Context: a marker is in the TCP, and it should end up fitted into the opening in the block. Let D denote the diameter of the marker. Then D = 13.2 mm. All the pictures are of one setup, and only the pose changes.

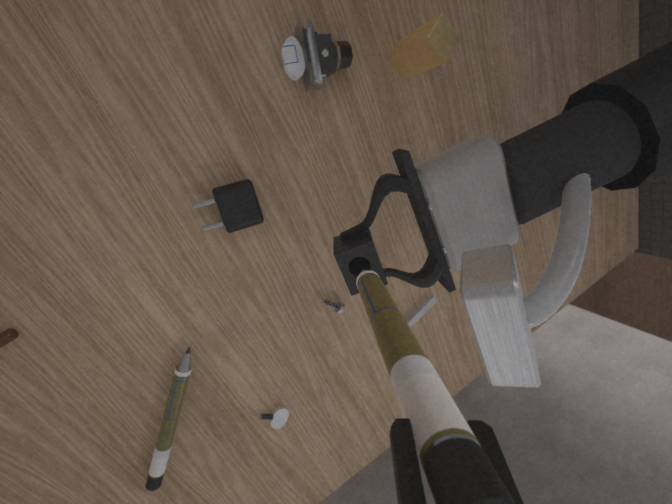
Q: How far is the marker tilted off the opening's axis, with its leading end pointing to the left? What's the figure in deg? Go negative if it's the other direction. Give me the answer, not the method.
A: 6
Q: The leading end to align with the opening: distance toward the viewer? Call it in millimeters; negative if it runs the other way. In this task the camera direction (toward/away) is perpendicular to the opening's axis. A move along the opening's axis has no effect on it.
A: -7.6
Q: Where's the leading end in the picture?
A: (362, 270)
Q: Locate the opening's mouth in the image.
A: (359, 266)
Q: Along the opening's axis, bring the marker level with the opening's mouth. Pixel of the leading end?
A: (360, 256)

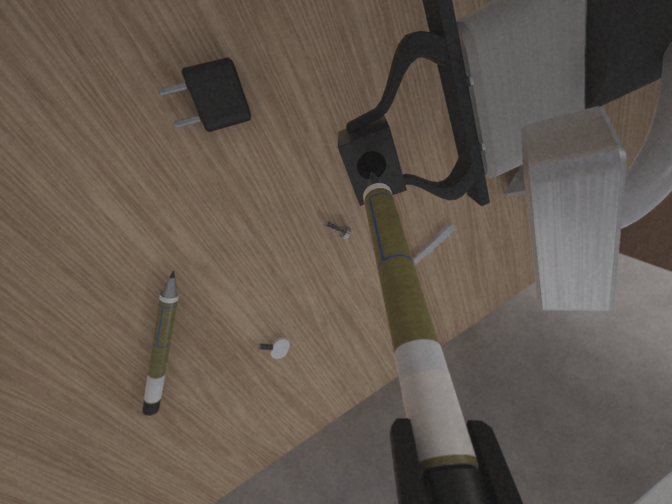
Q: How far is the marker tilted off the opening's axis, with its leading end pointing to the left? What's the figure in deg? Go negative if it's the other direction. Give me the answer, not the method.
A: 2
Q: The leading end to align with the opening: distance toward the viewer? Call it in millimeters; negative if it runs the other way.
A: 2.2
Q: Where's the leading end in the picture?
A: (371, 172)
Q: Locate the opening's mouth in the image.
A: (371, 165)
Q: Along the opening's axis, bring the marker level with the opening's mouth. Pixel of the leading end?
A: (371, 170)
